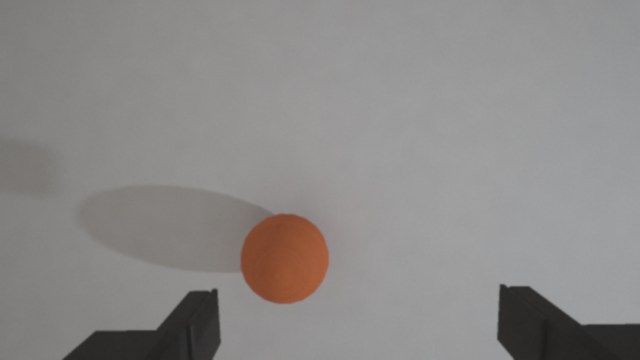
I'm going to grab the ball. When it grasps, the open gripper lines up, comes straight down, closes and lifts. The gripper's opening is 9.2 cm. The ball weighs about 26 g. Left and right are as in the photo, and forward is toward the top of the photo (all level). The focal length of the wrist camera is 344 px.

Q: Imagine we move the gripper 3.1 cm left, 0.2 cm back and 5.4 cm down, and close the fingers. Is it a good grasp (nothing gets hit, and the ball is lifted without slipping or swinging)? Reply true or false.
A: true
